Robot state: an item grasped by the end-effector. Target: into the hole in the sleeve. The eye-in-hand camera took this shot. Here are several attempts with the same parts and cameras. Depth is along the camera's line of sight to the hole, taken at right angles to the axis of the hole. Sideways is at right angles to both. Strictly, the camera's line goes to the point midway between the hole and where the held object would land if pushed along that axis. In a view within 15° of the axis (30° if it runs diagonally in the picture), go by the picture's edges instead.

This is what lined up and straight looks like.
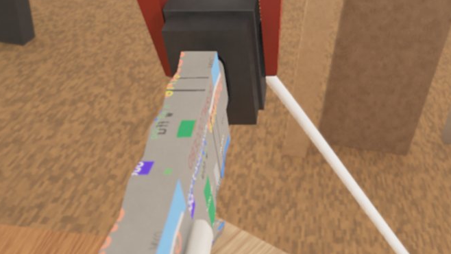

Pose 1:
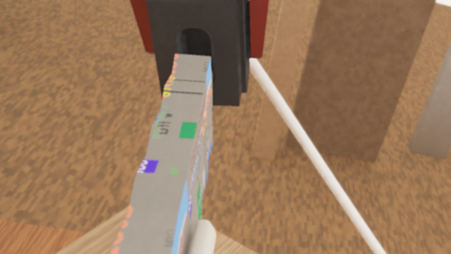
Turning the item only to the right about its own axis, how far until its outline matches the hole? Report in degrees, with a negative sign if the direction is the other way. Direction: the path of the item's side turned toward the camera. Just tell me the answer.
-3
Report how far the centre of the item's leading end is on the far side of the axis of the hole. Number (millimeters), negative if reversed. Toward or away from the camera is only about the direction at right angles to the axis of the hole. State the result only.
8.2
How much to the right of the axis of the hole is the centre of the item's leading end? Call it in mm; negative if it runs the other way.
2.7
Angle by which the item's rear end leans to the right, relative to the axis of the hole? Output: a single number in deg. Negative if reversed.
2
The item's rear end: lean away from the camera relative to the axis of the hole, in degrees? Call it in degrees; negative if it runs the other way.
-1
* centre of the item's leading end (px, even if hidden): (198, 85)
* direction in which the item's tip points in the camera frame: [-0.09, -0.64, 0.76]

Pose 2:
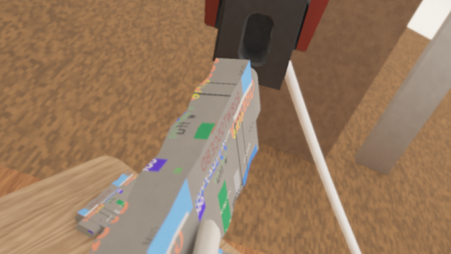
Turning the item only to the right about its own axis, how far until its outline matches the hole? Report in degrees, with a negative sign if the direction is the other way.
17
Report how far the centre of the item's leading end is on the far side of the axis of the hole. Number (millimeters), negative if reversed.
6.8
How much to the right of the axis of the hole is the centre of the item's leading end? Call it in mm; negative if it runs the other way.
-0.5
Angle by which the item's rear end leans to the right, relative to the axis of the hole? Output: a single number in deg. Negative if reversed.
-9
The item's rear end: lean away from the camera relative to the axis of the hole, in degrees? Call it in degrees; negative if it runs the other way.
-1
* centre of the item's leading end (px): (246, 90)
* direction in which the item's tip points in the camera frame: [0.11, -0.62, 0.77]

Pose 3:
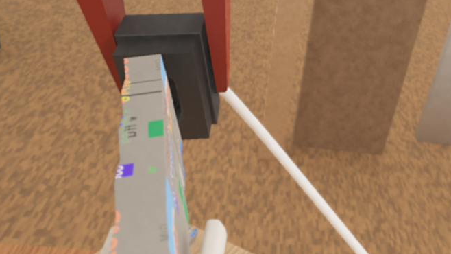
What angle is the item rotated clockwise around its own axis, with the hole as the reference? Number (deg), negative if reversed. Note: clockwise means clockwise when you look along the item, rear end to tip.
0
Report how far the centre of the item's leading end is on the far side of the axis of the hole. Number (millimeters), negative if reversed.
-7.9
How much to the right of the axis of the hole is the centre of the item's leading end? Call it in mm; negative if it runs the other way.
-3.6
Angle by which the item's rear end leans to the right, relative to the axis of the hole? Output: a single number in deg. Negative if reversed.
9
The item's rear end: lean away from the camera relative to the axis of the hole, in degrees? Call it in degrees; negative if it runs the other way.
-5
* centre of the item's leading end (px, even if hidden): (155, 87)
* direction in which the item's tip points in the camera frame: [-0.27, -0.63, 0.73]

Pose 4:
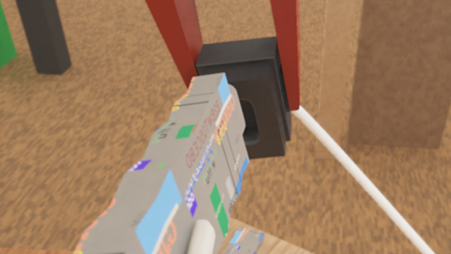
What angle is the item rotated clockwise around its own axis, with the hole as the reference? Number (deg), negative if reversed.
-3
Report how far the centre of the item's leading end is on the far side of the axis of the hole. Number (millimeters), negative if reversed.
-9.6
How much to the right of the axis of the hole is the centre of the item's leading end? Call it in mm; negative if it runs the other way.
-5.2
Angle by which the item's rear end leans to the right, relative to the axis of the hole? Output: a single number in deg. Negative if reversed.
-6
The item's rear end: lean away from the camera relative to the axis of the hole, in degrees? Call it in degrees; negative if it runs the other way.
-8
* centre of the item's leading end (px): (228, 108)
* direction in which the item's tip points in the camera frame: [0.03, -0.54, 0.84]

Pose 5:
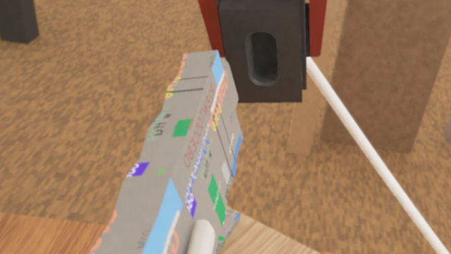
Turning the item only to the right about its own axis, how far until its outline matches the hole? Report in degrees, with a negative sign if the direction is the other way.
7
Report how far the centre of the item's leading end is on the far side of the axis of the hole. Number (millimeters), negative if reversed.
5.0
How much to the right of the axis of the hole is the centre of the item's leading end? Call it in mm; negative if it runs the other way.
-10.7
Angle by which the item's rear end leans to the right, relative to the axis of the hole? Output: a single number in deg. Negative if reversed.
-2
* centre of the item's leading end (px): (221, 81)
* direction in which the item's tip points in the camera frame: [0.00, -0.66, 0.75]

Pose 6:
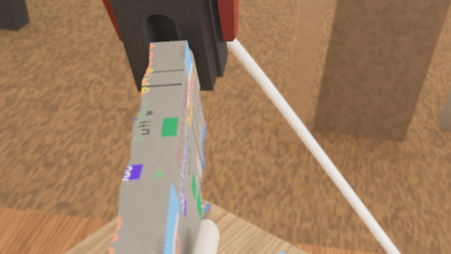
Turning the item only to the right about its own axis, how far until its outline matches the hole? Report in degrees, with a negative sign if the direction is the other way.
0
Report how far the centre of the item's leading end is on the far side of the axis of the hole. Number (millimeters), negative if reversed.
2.3
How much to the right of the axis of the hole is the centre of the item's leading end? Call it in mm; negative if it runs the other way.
7.0
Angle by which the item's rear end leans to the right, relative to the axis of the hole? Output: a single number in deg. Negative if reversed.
7
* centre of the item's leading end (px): (182, 70)
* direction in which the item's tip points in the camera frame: [-0.14, -0.71, 0.69]

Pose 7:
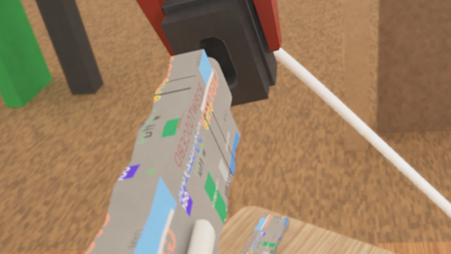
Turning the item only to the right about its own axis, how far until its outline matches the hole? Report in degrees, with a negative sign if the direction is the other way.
0
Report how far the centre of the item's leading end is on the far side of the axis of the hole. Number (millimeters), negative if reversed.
0.0
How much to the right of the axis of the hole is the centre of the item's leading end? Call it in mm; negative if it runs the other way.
0.0
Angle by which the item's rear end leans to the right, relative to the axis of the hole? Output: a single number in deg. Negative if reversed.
0
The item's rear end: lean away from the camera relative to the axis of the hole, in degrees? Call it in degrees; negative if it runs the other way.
0
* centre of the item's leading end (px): (212, 81)
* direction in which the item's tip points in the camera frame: [-0.03, -0.66, 0.75]
